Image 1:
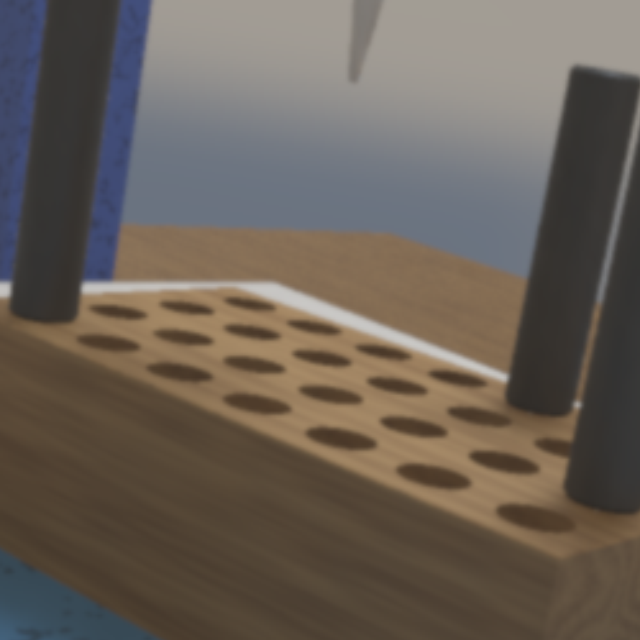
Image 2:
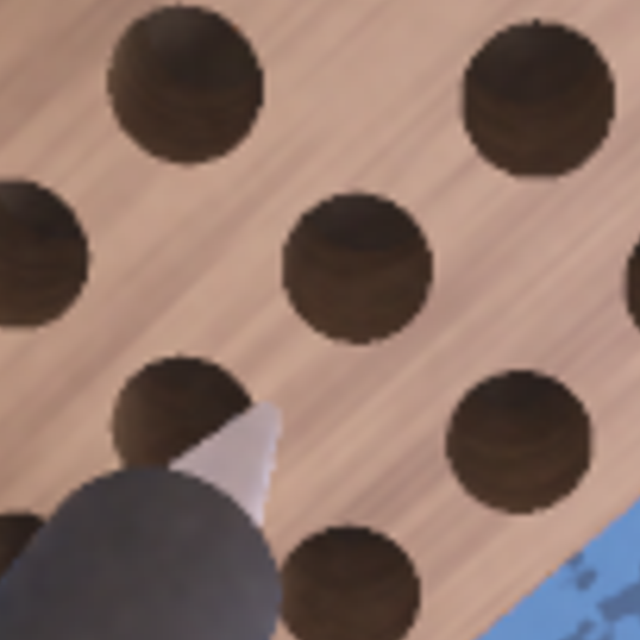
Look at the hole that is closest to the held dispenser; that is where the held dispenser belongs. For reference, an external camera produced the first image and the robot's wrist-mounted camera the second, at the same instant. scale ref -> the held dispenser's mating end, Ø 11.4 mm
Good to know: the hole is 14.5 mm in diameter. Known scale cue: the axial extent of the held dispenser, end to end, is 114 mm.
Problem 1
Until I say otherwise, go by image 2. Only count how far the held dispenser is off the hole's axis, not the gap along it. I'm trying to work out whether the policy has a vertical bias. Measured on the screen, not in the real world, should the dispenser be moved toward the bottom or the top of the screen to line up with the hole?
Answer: Bottom
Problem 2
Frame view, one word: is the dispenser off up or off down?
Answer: up
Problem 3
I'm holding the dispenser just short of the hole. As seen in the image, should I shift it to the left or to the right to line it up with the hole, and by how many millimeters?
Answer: To the right, 4.8 mm
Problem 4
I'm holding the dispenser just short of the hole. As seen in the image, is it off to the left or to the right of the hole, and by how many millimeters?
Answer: To the left, 4.8 mm
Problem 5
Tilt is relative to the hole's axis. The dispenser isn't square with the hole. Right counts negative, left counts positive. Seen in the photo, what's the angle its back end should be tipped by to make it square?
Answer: -6.9°
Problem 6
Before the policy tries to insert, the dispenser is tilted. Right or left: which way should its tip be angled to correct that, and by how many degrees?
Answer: Left, 6.9 degrees
